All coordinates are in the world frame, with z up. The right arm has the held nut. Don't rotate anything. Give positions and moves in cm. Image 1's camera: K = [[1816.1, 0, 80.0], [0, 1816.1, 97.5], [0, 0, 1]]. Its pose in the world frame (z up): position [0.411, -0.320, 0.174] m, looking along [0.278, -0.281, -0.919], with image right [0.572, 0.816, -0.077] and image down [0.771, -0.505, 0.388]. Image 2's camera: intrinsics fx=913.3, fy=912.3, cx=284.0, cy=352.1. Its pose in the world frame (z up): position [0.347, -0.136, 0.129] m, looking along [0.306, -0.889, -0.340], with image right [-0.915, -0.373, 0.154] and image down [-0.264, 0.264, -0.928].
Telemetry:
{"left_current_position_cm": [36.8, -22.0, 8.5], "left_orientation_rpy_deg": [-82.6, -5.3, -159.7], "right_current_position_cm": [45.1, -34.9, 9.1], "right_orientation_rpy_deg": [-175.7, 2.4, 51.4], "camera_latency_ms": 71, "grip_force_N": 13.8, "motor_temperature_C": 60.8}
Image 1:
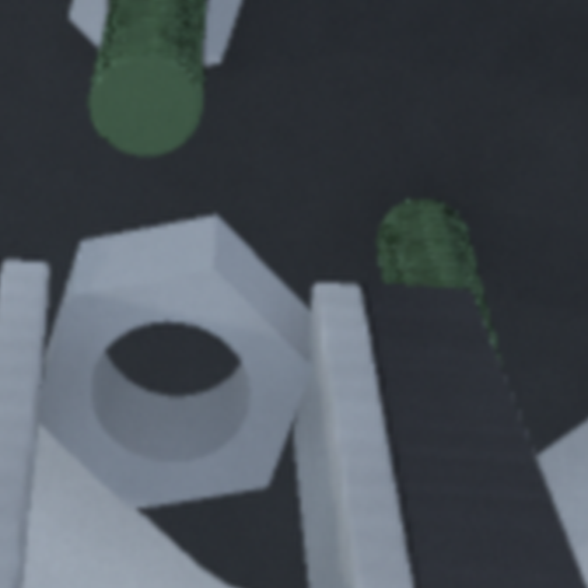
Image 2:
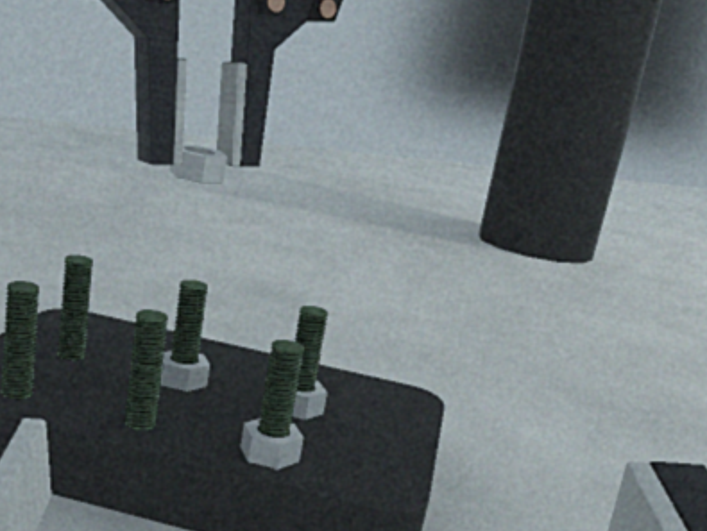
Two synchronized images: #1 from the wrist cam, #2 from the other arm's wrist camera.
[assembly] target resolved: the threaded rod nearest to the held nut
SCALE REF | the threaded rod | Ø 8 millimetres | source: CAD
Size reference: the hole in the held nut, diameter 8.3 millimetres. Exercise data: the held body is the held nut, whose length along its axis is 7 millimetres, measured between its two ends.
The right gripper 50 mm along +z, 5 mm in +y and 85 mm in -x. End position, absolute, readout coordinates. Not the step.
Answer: [36.6, -34.4, 14.1]
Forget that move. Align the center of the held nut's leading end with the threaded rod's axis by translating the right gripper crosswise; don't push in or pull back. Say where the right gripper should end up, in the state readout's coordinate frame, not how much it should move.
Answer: [44.9, -35.1, 9.1]
